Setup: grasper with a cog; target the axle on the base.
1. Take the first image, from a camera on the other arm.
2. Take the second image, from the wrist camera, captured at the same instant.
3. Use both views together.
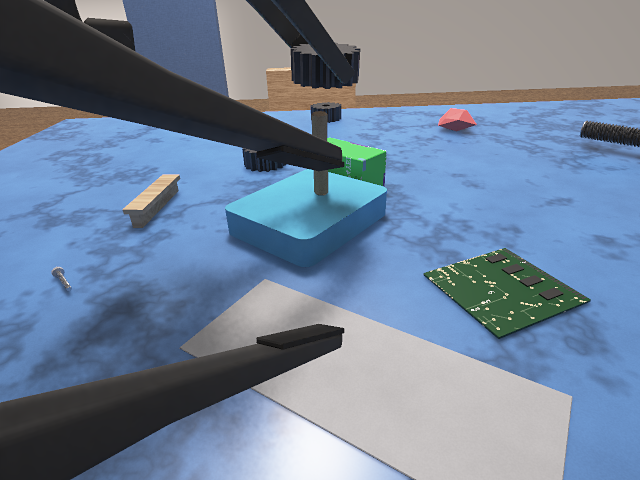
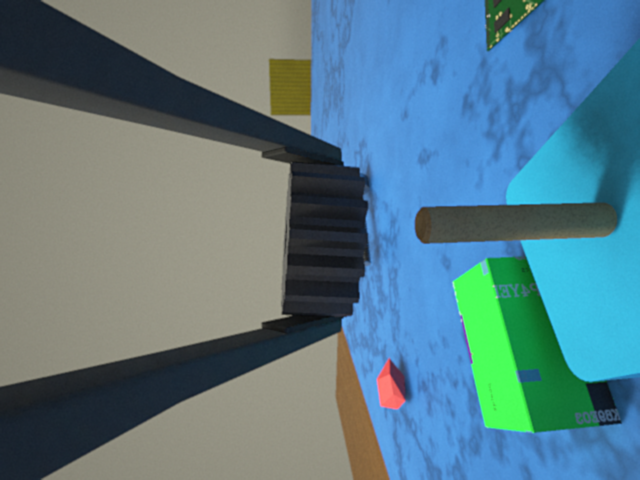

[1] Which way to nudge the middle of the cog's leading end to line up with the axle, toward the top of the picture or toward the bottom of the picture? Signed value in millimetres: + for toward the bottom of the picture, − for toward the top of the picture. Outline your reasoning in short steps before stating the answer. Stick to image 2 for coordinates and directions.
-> Leading end at [349, 241], axle at [419, 225]
Gap along the axis ≈ 20.4 mm
Pushed straight on, it lands at [412, 239]
Its miss has a component of 14.1 px toward the bottom of the picture
Scale that way ≈ 3.2 px/mm
Offset = 14.1 / 3.2 = 4.4 mm
Answer: -4.4
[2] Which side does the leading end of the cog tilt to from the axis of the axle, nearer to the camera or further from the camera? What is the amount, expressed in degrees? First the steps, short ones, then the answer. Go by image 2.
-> If it were straight, the cog would be seen about 79° from end-on
It's seen about 78° from end-on
Its rear end leans 79 - 78 = 1° nearer to the camera, so its leading end points further from the camera
Answer: Further, 1°
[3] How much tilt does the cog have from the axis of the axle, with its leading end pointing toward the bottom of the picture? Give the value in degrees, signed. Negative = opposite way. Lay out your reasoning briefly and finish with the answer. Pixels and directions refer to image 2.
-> Leading end at [349, 241]
20 mm back along its center line: [286, 238]
If it were straight, that would be at [285, 244]
The difference has a component of 6.0 px toward the top of the picture
At about 3.24 px/mm, that's 6.0 / 3.24 = 1.9 mm
Its rear end leans asin(1.9 / 20) = 5° that way, so its leading end points toward the bottom of the picture
Answer: 5
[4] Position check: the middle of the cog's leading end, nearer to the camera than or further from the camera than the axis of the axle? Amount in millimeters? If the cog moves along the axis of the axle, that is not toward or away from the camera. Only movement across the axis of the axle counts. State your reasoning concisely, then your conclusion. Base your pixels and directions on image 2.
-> Image 2: leading end at [349, 241], axle at [419, 225]
Image 1: leading end at [325, 80], axle at [319, 112]
Let g be the gap along the axis, d the offset away from image 2's camera, and s the offset downward in image 2
s ≈ 4.4 mm
In image 2 it looks 21.5 mm out along the axis: 0.93 g + 0.37 d - 0.01 s = 21.5
In image 1 it looks 4.6 mm across the axis (right is positive): 0.92 d - 0.38 s = 4.6
Solving: g = 20.5 mm, d = 6.8 mm
Answer: Further, 6.8 mm
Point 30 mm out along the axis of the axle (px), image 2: [321, 228]
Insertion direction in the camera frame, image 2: [0.99, -0.03, 0.12]
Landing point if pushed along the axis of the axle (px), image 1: [325, 110]
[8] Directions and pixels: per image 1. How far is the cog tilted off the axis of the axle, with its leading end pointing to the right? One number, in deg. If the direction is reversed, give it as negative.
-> -2
